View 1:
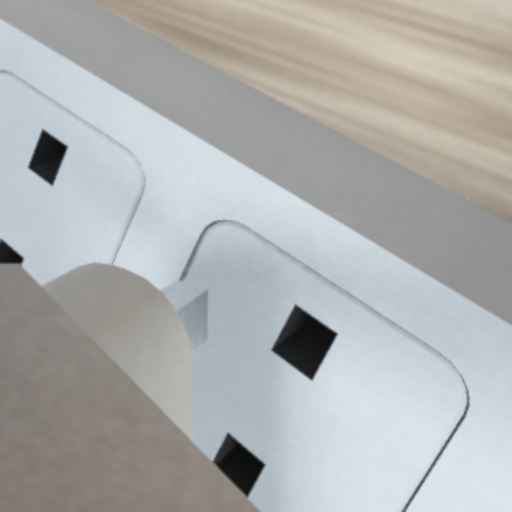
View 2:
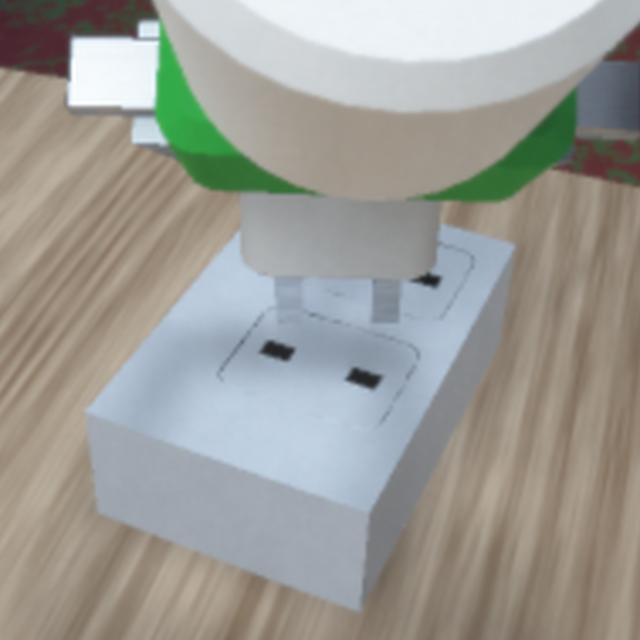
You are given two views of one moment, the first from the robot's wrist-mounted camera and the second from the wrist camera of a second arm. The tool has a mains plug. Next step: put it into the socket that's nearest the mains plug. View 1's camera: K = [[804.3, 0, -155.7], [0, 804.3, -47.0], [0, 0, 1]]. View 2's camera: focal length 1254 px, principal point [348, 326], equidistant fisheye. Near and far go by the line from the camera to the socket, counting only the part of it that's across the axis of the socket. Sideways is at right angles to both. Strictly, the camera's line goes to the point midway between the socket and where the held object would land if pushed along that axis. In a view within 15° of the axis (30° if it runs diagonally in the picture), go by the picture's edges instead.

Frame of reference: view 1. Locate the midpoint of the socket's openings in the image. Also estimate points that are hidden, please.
[268, 407]
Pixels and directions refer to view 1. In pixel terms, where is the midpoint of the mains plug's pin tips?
[194, 393]
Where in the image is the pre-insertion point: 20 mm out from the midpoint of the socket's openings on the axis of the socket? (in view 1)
[197, 472]
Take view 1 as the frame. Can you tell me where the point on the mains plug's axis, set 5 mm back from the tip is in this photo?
[176, 408]
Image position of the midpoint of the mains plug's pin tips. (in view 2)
[337, 317]
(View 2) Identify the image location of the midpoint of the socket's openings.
[320, 364]
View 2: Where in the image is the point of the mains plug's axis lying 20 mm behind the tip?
[339, 249]
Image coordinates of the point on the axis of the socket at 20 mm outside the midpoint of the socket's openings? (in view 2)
[323, 296]
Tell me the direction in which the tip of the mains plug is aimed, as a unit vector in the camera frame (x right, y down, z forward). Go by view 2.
[-0.03, 0.75, 0.66]
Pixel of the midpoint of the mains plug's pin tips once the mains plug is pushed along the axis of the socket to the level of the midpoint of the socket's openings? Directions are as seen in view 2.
[335, 350]
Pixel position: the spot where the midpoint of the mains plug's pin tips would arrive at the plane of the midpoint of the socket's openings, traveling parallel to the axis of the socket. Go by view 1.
[228, 366]
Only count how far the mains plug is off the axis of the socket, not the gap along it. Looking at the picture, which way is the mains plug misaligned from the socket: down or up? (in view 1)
Up
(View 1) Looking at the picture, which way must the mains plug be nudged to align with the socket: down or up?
Down
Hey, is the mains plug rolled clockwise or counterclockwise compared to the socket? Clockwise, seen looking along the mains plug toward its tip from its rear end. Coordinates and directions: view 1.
counterclockwise
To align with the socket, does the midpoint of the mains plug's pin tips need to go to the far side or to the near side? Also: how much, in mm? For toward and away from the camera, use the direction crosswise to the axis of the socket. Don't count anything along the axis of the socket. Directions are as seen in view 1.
1 mm to the near side
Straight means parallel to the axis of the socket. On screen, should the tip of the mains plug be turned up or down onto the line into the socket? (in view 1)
down
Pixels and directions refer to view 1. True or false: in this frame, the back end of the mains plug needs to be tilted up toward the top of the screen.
True
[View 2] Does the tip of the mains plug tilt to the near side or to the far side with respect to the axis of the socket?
far side
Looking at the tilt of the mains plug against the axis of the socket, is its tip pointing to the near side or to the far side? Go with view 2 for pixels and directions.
far side
